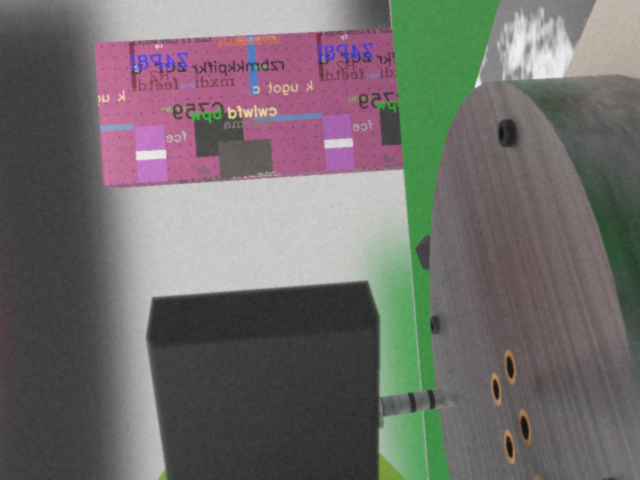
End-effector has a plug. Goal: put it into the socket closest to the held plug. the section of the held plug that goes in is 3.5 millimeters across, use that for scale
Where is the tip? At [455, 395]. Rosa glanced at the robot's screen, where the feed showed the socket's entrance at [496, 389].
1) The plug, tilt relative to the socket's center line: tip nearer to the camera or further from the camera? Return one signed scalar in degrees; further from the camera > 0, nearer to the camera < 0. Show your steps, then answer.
Tip at [455, 395]
10 mm back along its center line: [401, 404]
If it were straight, that would be at [400, 400]
The difference has a component of 0.0 px nearer to the camera
At about 0.93 px/mm, that's 0.0 / 0.93 = 0.0 mm
Its back end leans asin(0.0 / 10) = 0° that way
=> 0

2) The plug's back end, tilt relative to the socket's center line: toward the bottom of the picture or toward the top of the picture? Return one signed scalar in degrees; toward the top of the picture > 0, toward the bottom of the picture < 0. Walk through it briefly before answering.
Tip at [455, 395]
10 mm back along its center line: [401, 404]
If it were straight, that would be at [400, 400]
The difference has a component of 3.3 px toward the bottom of the picture
At about 5.74 px/mm, that's 3.3 / 5.74 = 0.6 mm
Its back end leans asin(0.6 / 10) = 3° that way, so its tip points toward the top of the picture
=> -3

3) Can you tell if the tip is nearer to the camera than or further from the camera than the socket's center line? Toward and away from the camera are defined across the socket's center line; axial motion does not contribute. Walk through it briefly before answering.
Tip at [455, 395], socket at [496, 389]
Gap along the axis ≈ 8.1 mm
Pushed straight in, it lands at [499, 391]
Its miss has a component of 3.1 px nearer to the camera
Scale that way ≈ 1.58 px/mm
Offset = 3.1 / 1.58 = 2.0 mm
=> Nearer

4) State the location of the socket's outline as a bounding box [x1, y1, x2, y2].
[493, 378, 499, 400]

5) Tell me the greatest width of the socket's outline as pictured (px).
22

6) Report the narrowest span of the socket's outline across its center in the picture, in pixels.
6

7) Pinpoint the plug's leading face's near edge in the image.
[457, 395]

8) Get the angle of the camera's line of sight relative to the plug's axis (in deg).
77
